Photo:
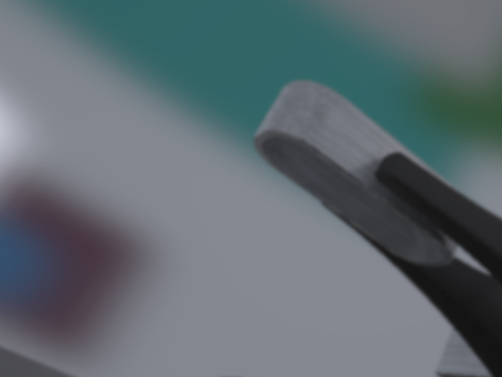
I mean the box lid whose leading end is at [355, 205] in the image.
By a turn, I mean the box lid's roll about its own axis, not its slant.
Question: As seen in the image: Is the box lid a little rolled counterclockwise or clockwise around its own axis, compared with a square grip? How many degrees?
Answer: 4.0° clockwise
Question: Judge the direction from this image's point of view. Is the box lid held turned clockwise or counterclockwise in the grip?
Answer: clockwise
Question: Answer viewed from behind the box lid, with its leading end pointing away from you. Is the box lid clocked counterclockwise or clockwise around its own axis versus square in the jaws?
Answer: counterclockwise
